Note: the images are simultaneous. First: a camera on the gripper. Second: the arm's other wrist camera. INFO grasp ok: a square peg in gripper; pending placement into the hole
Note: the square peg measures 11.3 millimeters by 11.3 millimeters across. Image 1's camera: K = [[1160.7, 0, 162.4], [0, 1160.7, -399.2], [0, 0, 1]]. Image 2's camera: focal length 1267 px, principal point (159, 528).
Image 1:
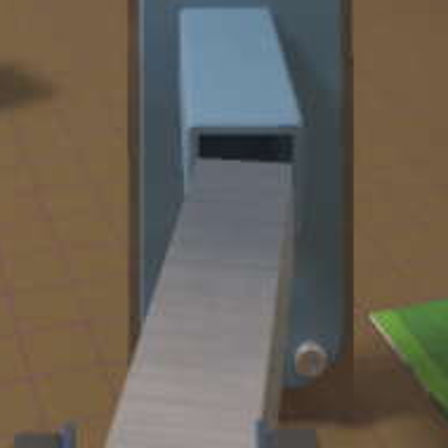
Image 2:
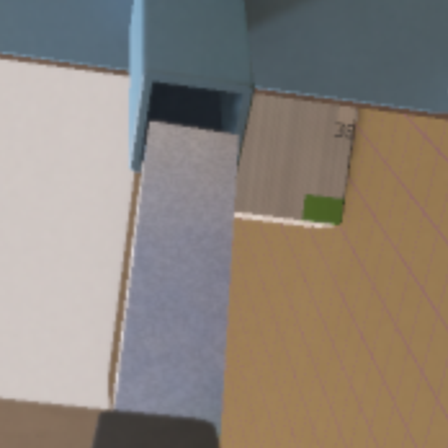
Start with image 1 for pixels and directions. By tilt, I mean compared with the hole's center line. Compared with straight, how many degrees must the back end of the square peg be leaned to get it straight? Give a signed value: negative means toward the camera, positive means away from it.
+5°
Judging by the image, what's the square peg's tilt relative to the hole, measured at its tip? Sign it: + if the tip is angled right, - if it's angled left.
9°
